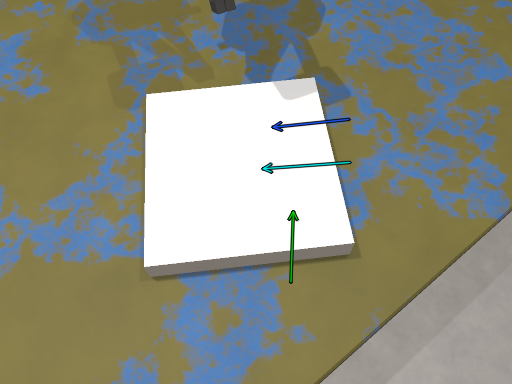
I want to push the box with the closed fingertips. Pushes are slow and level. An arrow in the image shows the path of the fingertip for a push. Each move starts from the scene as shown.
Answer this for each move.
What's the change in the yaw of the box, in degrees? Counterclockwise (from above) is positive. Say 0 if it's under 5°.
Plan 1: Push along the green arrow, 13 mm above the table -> 17
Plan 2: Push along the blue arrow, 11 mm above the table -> 19
